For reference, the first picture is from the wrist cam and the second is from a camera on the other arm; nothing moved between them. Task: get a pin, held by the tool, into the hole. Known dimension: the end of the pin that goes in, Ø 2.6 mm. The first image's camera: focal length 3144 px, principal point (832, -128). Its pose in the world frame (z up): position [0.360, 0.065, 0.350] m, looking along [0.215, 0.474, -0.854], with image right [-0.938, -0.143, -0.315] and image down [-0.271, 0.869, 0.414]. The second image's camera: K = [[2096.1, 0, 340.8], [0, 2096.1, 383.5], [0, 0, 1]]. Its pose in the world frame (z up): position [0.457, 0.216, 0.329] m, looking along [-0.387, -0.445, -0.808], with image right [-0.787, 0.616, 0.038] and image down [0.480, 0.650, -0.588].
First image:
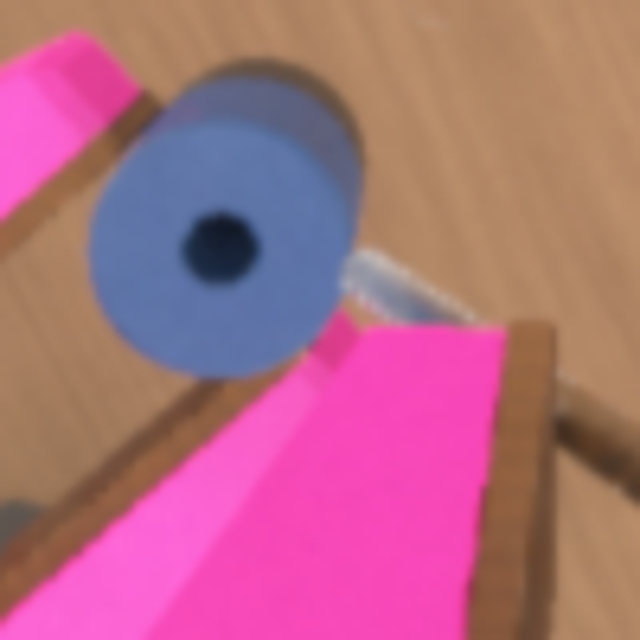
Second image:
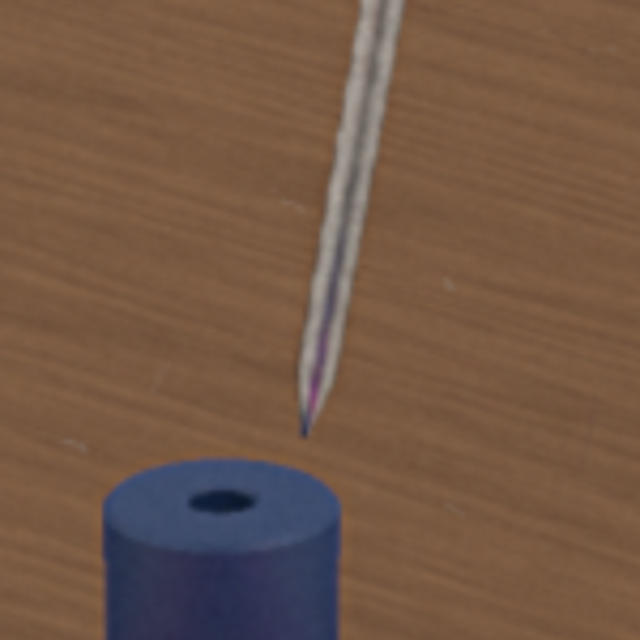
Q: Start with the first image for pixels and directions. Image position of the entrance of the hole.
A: (220, 250)
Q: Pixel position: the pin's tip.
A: (348, 262)
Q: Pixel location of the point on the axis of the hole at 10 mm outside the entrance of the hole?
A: (207, 280)
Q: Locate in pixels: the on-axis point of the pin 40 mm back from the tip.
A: (572, 418)
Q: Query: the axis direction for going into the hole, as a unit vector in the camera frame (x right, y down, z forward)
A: [-0.13, -0.03, 0.99]
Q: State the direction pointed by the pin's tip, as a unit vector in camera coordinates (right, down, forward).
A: [-0.36, -0.04, 0.93]
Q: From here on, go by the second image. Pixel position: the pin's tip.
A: (304, 437)
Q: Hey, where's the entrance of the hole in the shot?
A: (221, 498)
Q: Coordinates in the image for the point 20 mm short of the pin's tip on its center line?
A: (365, 98)
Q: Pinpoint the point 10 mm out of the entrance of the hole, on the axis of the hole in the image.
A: (221, 330)
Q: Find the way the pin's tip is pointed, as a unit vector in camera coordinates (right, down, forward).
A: [-0.18, 0.97, 0.14]
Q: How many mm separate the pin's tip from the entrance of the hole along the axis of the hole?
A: 2.0 mm
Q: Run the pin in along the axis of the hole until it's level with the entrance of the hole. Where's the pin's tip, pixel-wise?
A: (304, 469)
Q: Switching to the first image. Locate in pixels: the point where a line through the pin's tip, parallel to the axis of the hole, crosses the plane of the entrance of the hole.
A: (349, 256)
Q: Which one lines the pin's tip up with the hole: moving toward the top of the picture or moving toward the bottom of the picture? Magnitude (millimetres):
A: up, 0.5 mm
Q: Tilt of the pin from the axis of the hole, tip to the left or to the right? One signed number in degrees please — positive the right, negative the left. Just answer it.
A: -14
